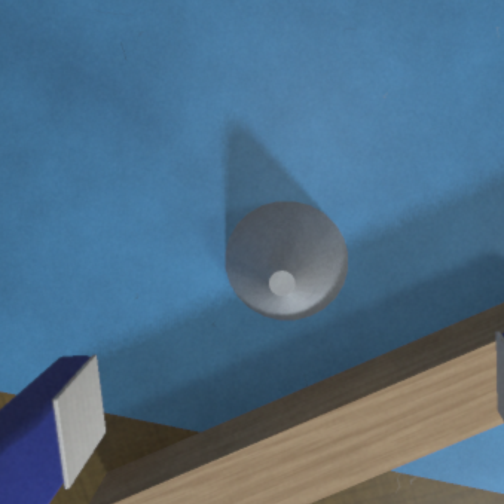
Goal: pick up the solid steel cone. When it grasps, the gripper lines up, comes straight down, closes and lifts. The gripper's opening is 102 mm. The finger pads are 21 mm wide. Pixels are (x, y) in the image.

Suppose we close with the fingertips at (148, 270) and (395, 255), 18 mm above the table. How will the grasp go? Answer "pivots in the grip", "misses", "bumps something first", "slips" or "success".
slips
